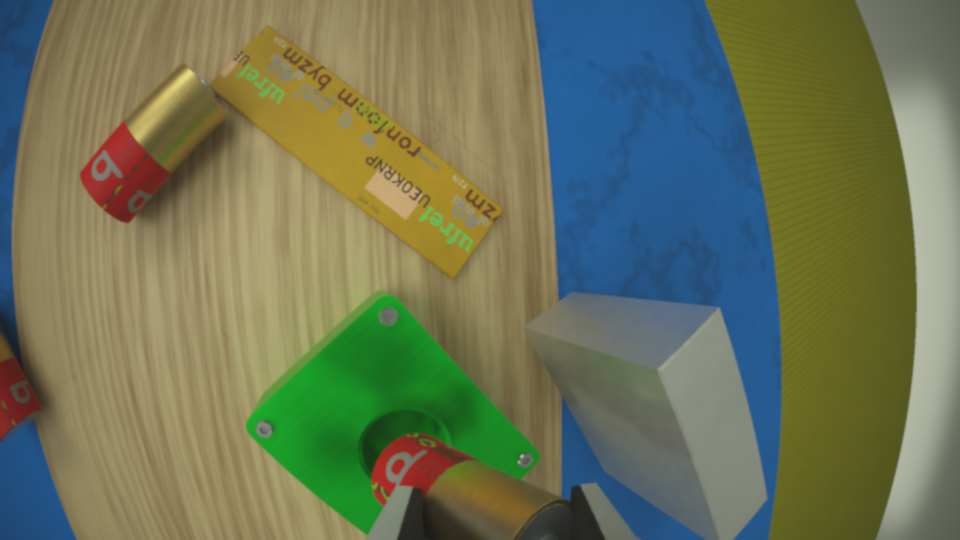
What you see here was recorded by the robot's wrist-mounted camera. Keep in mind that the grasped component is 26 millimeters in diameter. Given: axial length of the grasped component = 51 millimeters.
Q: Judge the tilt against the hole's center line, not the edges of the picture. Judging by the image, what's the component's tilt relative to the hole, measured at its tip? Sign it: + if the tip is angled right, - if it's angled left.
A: -23°

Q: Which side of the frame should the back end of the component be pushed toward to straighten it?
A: Left

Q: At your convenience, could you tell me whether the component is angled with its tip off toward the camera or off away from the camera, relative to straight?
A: Toward

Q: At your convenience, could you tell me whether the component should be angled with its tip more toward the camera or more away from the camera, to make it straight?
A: Away

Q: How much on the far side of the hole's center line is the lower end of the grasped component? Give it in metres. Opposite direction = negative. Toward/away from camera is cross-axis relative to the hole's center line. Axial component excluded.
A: +0.0042

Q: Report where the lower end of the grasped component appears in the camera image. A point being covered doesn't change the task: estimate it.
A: (409, 472)

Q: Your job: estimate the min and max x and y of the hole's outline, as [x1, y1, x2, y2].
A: [362, 411, 447, 487]

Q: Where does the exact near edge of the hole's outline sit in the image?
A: (392, 413)

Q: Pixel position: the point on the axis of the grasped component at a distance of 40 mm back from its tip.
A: (508, 533)

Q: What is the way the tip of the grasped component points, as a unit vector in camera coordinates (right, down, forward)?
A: [-0.68, -0.02, 0.73]

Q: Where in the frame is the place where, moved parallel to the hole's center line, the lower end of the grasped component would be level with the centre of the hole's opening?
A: (406, 463)
